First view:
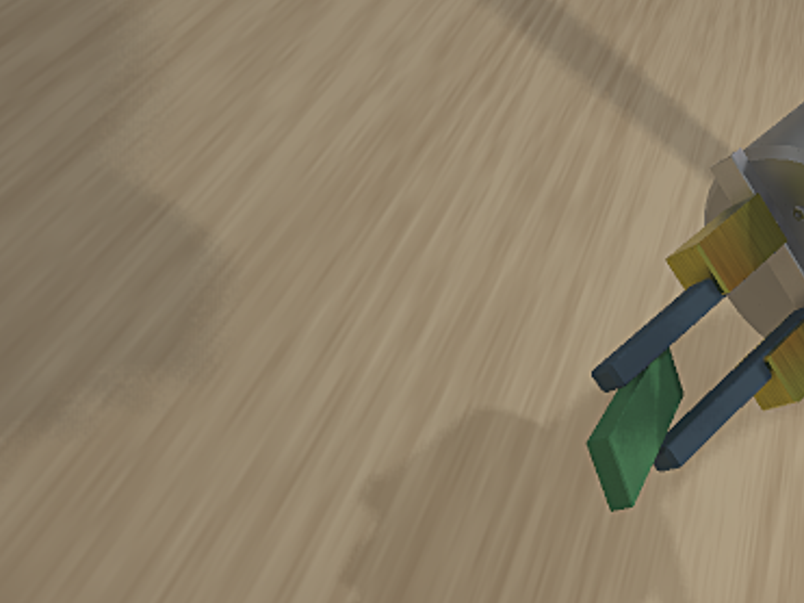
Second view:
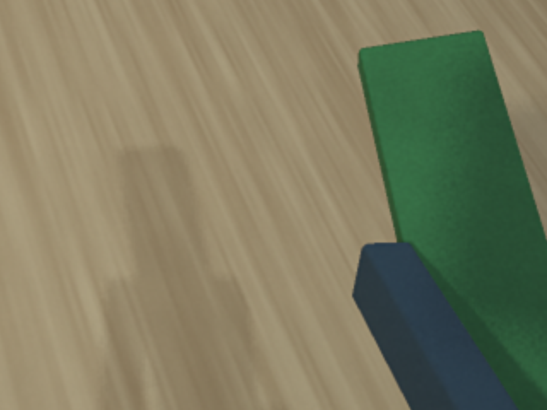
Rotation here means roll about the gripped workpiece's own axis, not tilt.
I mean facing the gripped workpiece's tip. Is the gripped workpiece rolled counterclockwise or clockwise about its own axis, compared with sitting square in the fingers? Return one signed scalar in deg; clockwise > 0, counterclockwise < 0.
16.4
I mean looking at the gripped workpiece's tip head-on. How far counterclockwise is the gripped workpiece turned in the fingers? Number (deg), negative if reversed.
-16.4
